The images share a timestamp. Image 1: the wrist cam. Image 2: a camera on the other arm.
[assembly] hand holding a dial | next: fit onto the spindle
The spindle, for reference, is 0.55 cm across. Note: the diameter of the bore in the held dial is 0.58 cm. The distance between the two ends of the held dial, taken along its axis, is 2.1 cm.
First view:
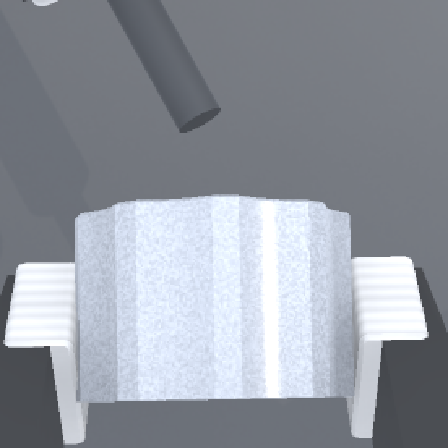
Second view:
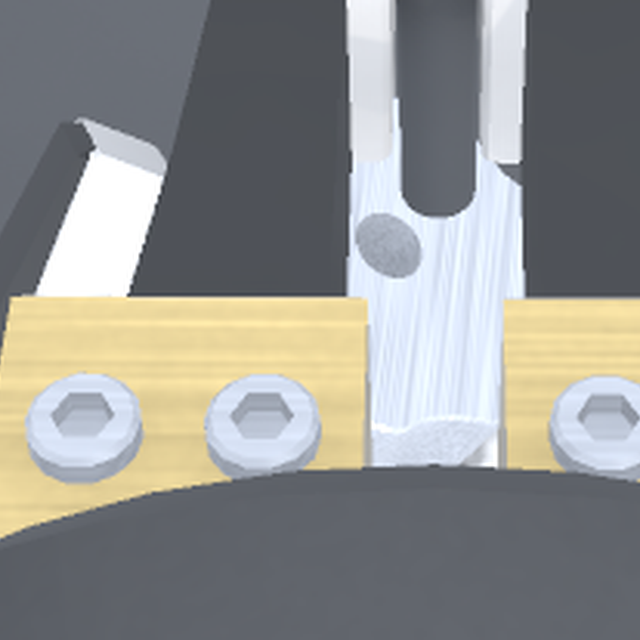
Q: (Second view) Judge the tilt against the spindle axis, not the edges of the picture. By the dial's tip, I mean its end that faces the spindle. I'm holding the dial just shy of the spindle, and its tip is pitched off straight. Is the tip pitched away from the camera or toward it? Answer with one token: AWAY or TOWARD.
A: TOWARD
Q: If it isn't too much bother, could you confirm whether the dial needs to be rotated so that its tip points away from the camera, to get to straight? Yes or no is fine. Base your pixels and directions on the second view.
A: Yes
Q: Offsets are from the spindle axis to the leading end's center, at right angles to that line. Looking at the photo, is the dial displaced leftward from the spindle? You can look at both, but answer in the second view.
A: Yes
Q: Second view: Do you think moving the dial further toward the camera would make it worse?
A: No
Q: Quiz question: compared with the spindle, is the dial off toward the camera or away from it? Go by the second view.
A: Away from it
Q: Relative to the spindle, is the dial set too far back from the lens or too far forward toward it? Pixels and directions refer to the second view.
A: Too far back from the lens, 2.7 mm.
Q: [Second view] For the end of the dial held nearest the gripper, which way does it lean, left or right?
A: left
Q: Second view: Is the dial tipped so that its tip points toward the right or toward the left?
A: Its tip points toward the right.
